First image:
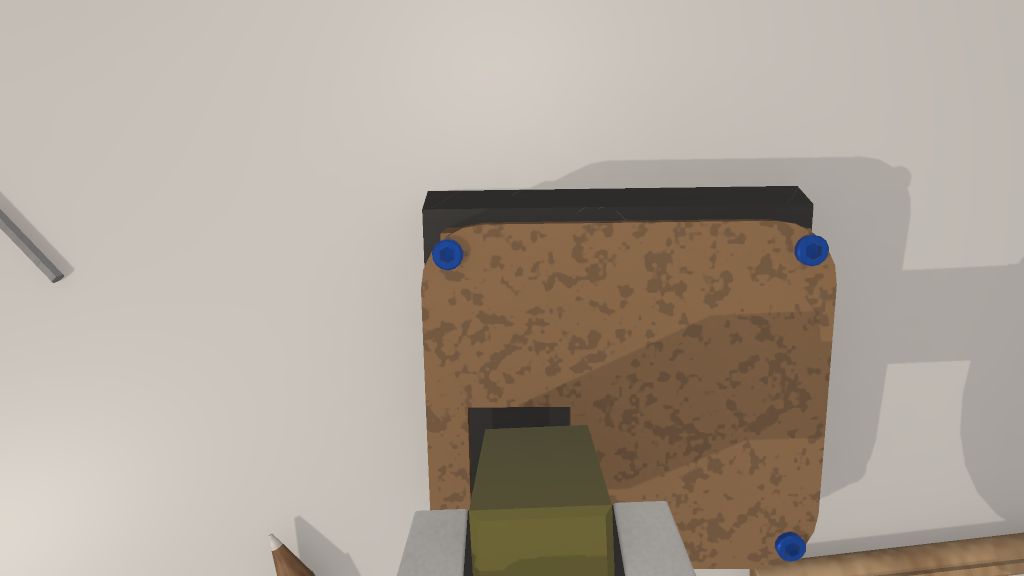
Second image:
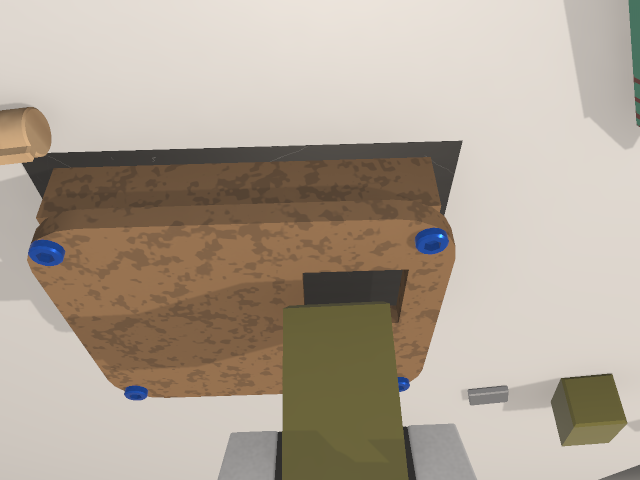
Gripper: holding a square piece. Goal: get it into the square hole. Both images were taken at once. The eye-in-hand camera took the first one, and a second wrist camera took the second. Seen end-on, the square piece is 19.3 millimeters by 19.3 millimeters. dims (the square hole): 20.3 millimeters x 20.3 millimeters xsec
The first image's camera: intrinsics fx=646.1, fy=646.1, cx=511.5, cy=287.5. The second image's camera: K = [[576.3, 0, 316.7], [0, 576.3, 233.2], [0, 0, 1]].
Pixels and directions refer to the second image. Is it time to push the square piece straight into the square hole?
No. Swing the square piece's rear end 5° closer to the camera, pivoting on its tip. Twist it 2° clockwise, as seen from its rear end. Shift the square piece 4 mm right and 1 mm farther from the camera. Then slide it straight in.
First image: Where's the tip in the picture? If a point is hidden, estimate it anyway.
(538, 474)
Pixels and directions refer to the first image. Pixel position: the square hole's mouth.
(519, 455)
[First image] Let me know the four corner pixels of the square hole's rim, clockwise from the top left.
(467, 407), (570, 406), (570, 501), (470, 501)
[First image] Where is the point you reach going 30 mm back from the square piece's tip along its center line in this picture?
(542, 553)
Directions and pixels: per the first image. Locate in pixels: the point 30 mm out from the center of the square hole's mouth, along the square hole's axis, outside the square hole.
(517, 540)
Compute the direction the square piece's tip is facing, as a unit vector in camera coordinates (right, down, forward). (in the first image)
[0.02, -0.10, 0.99]
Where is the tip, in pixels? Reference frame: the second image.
(337, 323)
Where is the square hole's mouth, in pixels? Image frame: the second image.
(353, 299)
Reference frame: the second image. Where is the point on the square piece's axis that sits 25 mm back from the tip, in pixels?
(343, 456)
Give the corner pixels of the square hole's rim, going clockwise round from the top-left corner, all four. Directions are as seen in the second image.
(302, 272), (408, 269), (398, 322), (305, 325)
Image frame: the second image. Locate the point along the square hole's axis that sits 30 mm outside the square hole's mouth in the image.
(365, 448)
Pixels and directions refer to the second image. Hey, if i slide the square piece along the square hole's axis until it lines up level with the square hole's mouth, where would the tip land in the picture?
(335, 297)
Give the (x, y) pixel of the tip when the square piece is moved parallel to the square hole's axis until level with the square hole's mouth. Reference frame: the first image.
(538, 460)
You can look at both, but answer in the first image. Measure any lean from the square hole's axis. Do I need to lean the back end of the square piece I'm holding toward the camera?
No.
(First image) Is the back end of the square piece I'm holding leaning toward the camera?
Yes.
